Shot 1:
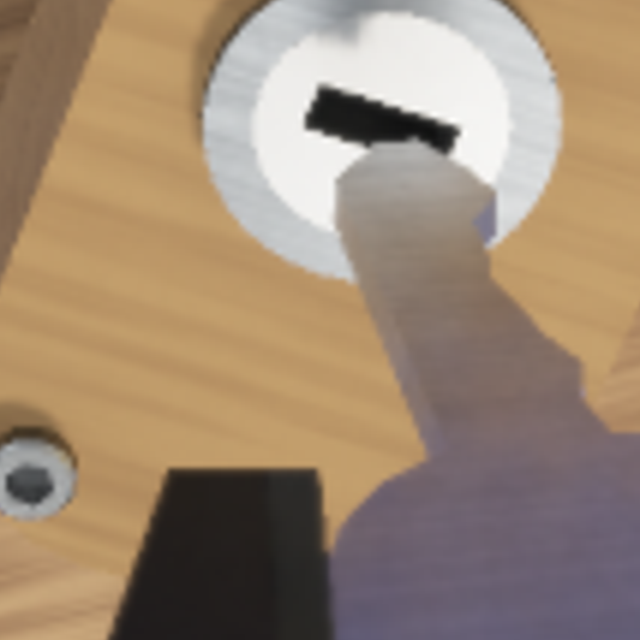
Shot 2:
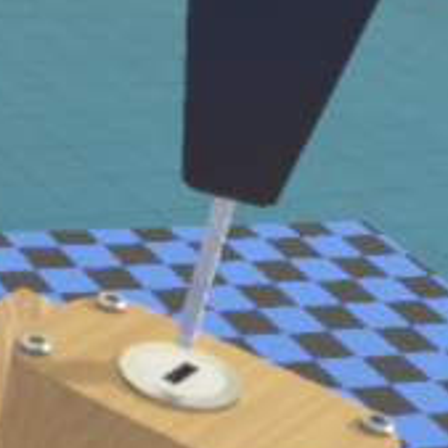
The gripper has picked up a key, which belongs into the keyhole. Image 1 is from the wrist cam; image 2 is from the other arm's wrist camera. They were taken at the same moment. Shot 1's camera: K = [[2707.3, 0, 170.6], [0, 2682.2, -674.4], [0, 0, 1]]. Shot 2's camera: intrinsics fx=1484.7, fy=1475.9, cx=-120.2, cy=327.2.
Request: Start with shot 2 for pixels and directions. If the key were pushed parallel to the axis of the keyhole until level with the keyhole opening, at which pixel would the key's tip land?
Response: (176, 371)
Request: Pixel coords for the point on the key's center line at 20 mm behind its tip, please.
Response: (217, 226)
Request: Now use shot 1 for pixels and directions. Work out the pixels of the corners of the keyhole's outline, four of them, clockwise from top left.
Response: (319, 81), (463, 127), (443, 172), (300, 127)
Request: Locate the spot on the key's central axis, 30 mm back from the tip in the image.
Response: (574, 551)
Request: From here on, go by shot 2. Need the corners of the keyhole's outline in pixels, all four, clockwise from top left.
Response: (159, 378), (185, 361), (201, 369), (176, 386)
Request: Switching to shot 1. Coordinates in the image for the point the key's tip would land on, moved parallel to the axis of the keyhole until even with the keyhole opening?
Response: (387, 116)
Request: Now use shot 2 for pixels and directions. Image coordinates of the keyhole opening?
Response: (180, 373)
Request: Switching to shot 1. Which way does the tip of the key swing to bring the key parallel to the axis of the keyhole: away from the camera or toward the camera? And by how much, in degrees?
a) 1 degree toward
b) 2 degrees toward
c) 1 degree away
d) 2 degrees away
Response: d
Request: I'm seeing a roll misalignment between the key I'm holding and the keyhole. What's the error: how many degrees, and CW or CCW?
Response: 18° CCW
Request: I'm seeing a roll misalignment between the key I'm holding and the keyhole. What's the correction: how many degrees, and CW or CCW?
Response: 18° CW
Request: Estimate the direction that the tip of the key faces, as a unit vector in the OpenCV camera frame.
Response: [-0.18, -0.26, 0.95]
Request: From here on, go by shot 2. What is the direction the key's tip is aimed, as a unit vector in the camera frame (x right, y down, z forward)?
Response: [-0.19, 0.92, 0.33]
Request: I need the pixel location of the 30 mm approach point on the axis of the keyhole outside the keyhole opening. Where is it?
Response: (227, 202)
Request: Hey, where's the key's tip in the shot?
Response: (183, 346)
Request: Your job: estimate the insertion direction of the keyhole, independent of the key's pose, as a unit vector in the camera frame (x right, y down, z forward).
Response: [-0.13, 0.87, 0.48]
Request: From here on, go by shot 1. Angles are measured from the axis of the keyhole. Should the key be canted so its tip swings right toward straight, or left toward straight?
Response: Right
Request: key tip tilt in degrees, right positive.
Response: -10
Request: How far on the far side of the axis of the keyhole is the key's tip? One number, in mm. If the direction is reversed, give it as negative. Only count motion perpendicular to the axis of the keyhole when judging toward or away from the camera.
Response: -0.6
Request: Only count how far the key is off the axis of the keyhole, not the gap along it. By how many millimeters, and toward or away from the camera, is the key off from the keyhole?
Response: 0.6 mm toward the camera.
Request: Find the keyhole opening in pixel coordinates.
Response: (381, 127)
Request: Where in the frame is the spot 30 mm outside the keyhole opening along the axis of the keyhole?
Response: (436, 495)
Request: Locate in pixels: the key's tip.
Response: (394, 163)
